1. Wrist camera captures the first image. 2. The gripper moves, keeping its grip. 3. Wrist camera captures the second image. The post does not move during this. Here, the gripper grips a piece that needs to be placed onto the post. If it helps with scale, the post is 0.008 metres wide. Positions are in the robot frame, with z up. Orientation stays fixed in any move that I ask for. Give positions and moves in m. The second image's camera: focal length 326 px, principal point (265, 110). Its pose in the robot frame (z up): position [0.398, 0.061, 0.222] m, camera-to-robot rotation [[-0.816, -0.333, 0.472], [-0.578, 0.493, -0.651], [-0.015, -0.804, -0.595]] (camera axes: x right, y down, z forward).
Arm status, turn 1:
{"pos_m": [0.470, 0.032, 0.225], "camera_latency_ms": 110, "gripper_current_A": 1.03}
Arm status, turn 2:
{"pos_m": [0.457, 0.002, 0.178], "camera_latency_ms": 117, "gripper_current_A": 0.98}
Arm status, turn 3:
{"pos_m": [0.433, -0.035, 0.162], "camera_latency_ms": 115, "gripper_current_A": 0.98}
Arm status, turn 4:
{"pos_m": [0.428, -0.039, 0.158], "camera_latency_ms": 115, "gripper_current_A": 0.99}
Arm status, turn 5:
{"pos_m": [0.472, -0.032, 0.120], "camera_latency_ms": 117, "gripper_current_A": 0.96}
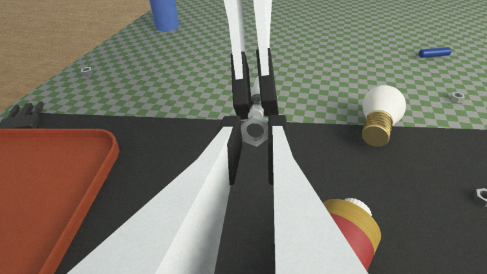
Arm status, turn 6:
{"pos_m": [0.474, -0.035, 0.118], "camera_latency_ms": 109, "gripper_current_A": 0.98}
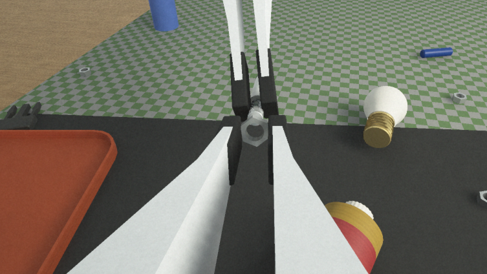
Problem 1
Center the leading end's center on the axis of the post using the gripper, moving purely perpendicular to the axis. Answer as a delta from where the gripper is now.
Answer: [0.001, -0.002, 0.005]
